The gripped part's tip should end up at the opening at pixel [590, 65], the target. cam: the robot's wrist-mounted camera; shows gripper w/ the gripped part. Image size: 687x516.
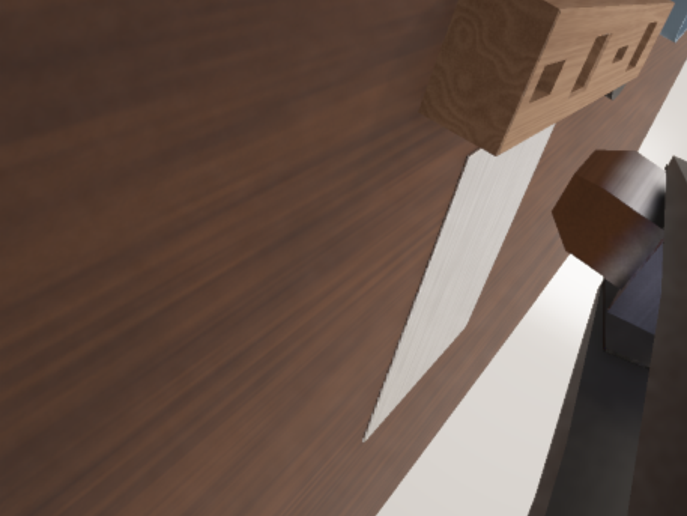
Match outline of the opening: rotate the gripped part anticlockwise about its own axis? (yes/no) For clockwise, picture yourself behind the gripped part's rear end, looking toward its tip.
no
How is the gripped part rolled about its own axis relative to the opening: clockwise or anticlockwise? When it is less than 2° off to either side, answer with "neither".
anticlockwise
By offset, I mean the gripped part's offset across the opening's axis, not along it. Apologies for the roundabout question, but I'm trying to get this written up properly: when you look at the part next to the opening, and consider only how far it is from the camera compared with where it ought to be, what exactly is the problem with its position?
It's too close to the camera
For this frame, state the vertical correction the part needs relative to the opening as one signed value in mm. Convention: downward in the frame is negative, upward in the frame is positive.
+27.9 mm
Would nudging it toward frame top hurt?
No
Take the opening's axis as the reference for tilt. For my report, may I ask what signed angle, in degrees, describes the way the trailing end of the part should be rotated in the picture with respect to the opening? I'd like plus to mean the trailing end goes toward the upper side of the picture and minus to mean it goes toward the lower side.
+5°
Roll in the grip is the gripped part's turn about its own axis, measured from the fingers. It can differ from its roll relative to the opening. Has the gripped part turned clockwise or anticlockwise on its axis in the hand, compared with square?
anticlockwise
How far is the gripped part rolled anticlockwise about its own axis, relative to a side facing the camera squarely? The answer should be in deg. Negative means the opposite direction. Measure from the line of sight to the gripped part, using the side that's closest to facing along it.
36
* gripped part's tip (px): (573, 180)
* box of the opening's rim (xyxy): [569, 35, 611, 96]
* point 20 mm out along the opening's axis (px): (642, 94)
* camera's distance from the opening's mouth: 22.9 cm
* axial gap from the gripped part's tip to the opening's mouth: 24.7 mm
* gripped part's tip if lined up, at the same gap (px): (654, 101)
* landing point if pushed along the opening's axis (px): (473, 123)
